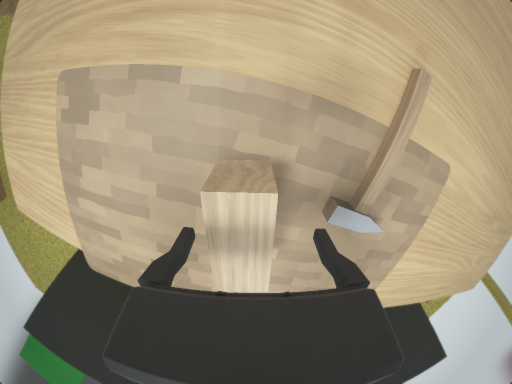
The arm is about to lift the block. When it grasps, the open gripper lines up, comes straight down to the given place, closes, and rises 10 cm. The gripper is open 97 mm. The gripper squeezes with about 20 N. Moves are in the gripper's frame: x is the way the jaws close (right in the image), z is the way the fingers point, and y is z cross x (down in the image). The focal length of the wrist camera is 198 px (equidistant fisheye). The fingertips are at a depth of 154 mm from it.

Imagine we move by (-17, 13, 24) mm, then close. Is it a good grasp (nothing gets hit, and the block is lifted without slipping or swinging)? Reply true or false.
true
